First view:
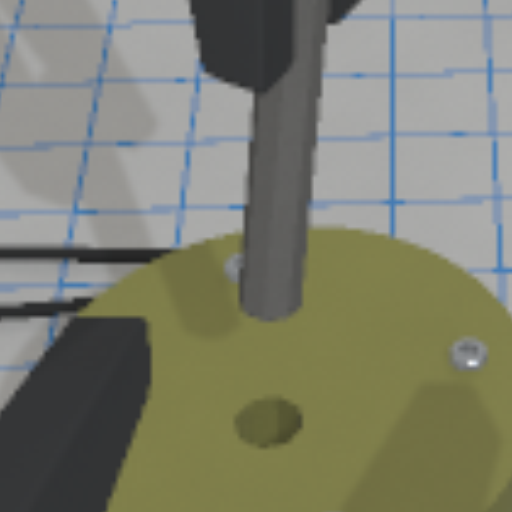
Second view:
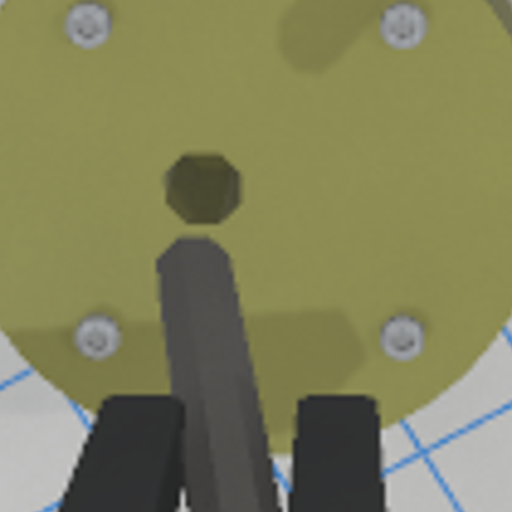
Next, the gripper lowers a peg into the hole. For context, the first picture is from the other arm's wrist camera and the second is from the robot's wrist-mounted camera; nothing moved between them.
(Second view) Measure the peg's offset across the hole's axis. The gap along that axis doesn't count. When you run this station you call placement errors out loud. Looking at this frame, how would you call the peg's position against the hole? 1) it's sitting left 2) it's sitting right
2
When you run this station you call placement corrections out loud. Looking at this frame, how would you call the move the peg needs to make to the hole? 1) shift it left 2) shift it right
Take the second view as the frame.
1
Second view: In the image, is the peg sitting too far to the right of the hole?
Yes
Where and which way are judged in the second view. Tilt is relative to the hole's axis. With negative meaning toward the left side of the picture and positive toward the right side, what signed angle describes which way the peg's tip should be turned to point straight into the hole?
+9°
